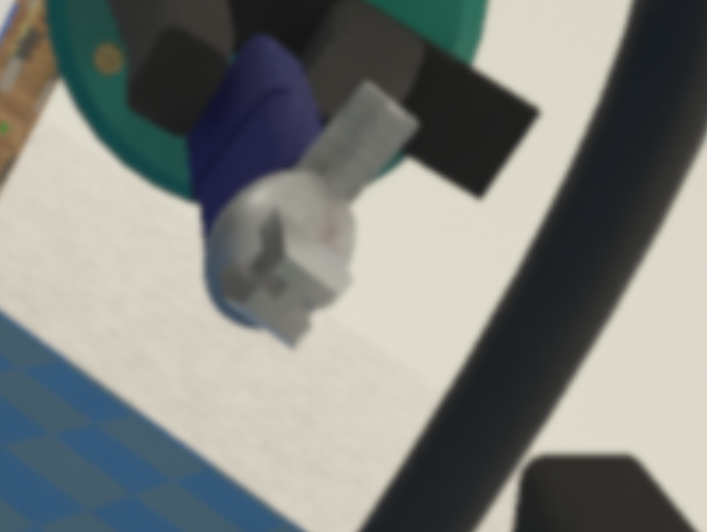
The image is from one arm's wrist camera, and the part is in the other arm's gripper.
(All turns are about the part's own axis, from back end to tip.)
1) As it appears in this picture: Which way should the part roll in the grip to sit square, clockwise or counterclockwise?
counterclockwise
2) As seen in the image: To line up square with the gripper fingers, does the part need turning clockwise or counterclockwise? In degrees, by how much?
counterclockwise, 8.0 deg
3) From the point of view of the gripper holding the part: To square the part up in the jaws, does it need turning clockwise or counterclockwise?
clockwise
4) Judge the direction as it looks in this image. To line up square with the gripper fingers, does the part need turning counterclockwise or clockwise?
counterclockwise
